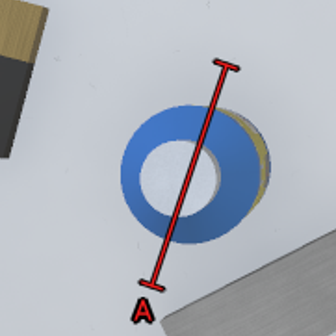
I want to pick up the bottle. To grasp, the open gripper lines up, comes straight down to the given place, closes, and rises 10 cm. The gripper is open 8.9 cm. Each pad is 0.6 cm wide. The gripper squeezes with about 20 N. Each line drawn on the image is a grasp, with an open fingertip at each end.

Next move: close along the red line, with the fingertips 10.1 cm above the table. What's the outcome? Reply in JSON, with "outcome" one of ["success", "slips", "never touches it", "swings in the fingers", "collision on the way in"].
{"outcome": "success"}
